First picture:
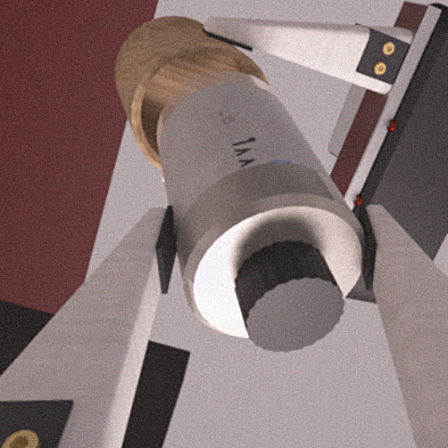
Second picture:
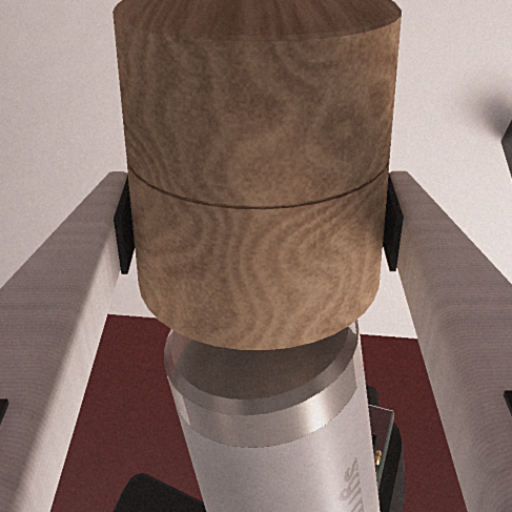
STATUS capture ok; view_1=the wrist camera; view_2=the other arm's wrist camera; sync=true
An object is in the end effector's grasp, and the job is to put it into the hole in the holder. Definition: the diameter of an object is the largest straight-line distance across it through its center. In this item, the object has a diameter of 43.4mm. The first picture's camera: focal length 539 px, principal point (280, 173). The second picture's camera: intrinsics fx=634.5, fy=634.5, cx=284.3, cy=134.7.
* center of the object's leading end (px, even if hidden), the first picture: (222, 129)
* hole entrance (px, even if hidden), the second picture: (260, 267)
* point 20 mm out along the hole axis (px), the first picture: (220, 134)

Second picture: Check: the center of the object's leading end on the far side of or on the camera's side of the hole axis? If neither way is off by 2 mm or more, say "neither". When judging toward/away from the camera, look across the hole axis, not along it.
camera's side

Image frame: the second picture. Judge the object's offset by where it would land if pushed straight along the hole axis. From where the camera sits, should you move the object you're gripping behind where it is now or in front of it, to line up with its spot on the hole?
Behind
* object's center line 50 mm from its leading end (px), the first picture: (257, 218)
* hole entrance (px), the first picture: (205, 115)

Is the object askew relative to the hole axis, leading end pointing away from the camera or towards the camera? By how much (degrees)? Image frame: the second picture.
towards, 2.0 deg
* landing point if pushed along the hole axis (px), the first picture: (211, 116)

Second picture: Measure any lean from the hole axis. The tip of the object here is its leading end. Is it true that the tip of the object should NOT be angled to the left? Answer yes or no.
yes

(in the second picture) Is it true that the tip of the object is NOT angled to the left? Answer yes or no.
no
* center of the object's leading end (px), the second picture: (259, 327)
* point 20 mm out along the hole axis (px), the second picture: (260, 341)
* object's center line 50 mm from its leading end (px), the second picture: (289, 479)
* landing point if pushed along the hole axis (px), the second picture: (259, 273)

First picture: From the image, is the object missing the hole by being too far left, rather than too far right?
No

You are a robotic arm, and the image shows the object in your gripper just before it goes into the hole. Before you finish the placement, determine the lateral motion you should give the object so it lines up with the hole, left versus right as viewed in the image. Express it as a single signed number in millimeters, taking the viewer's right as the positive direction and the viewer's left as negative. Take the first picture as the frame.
-2 mm
